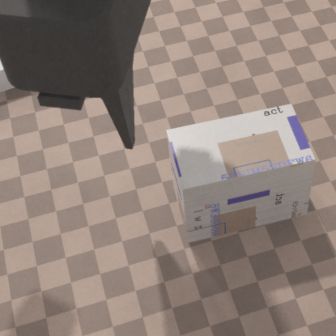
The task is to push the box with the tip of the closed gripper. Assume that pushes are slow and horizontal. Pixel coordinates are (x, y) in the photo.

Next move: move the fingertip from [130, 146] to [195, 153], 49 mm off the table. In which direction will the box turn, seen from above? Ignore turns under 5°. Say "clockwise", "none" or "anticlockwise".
none
